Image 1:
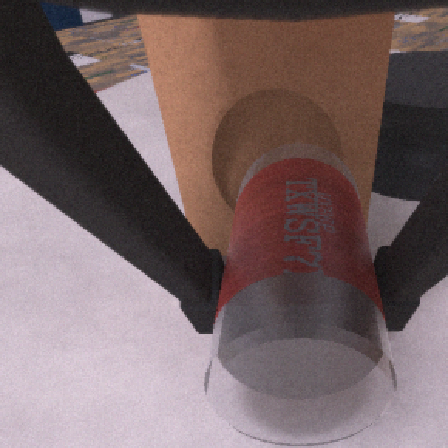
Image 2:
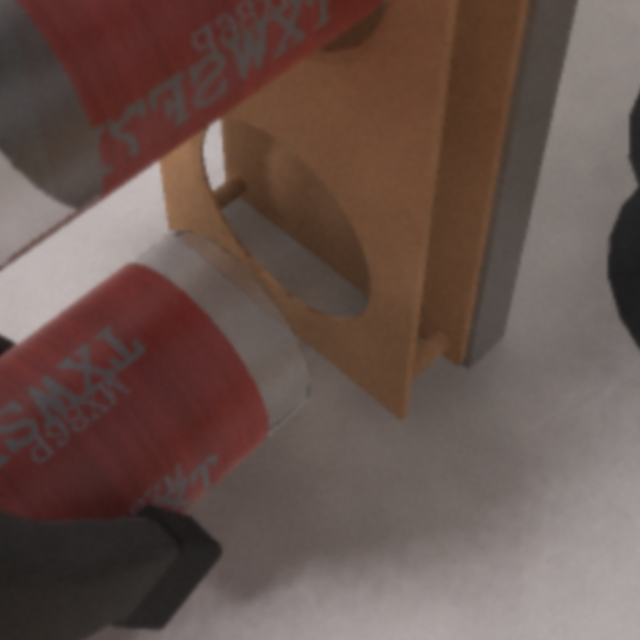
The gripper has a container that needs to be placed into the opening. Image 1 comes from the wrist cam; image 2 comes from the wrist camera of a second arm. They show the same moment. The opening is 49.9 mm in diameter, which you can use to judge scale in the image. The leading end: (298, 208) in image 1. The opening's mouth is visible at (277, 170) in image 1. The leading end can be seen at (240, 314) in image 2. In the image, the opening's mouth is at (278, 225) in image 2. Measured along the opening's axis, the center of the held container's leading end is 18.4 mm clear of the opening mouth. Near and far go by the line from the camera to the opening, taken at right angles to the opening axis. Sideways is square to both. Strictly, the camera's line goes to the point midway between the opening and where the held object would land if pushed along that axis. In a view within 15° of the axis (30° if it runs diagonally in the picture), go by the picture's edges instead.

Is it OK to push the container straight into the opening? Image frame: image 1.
No. Shift the container 8 mm left and 5 mm toward the camera. Then slide it straight in.

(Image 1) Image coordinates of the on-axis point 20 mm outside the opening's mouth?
(276, 196)

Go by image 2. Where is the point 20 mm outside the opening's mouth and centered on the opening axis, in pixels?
(206, 281)

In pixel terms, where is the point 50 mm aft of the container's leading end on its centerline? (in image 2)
(37, 479)

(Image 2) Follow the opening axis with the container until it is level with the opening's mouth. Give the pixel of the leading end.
(305, 262)

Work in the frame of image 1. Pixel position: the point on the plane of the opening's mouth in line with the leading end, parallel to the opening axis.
(298, 185)

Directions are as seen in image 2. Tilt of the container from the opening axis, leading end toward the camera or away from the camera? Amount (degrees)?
0°
